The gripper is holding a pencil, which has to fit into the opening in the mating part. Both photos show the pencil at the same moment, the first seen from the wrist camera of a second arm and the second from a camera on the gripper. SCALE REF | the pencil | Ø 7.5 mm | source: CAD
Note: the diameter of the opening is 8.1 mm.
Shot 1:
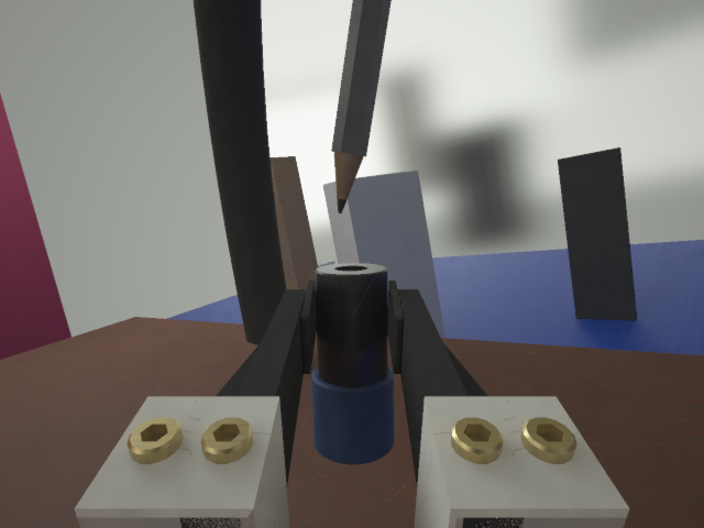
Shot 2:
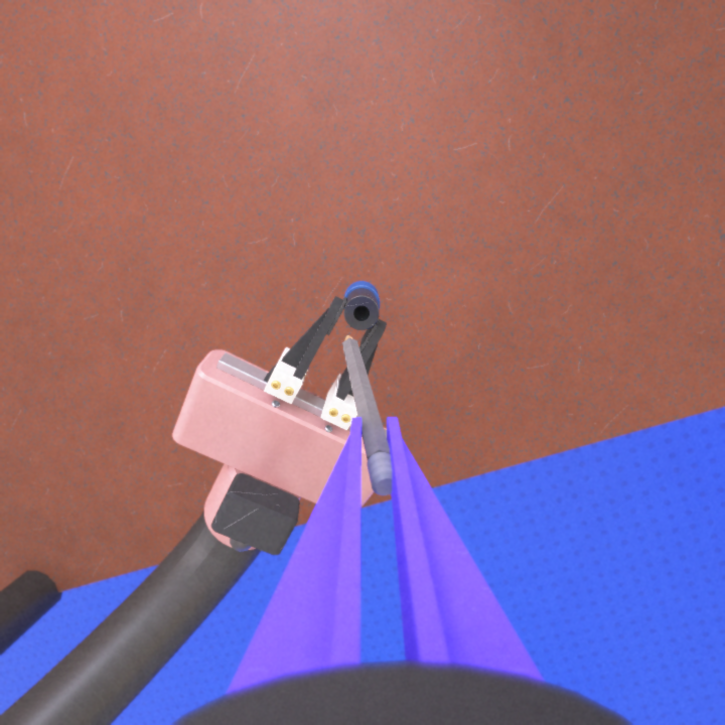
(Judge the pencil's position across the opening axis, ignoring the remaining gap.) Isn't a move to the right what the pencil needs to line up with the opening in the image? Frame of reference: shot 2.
Yes

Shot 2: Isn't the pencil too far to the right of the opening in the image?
No

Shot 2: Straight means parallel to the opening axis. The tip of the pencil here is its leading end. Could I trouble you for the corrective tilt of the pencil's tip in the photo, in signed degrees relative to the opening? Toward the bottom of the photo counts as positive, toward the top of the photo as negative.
+7°

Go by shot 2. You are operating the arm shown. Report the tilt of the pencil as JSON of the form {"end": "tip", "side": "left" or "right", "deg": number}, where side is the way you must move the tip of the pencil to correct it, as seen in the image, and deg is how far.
{"end": "tip", "side": "right", "deg": 7}

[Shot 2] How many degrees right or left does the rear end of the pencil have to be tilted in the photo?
7° left.

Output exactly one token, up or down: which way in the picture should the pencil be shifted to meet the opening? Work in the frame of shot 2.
up

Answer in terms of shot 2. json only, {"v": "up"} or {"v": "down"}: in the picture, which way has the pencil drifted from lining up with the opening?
{"v": "down"}

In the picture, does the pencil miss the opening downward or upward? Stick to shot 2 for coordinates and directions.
It misses downward in the picture.
